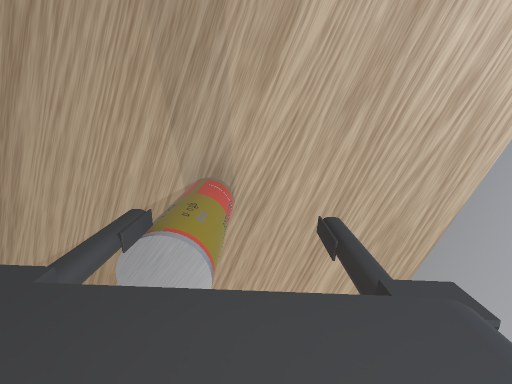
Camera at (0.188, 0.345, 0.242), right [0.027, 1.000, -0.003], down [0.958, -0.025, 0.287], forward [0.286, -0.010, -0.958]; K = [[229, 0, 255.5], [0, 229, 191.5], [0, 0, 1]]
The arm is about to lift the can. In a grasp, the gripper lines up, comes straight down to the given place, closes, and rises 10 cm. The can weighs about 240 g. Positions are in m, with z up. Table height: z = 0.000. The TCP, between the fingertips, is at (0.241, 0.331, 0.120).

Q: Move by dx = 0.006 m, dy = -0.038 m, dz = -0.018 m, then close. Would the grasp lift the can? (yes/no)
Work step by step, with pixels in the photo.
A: Open fingertips: (108, 216) and (252, 222)
Their height above the table: 0.102 m
Way in: clear.
The fingers overlap it by 0.032 m from their tips.
They meet a corner or a slope.
That's too steep for friction to hold.
Answer: no

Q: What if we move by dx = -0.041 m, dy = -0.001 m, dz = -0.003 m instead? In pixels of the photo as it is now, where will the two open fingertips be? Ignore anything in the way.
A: (140, 143) and (318, 151)

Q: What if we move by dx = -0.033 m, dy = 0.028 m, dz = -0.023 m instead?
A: (204, 153) and (355, 159)

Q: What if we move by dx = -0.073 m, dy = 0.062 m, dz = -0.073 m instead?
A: (256, 92) and (376, 97)

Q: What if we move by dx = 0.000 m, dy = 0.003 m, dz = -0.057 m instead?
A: (186, 189) and (302, 194)

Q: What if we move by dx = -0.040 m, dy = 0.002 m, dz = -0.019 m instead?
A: (158, 142) and (316, 149)

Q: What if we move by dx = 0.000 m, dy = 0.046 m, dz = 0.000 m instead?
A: (233, 215) and (398, 222)

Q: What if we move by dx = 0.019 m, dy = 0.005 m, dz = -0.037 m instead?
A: (184, 220) and (310, 225)
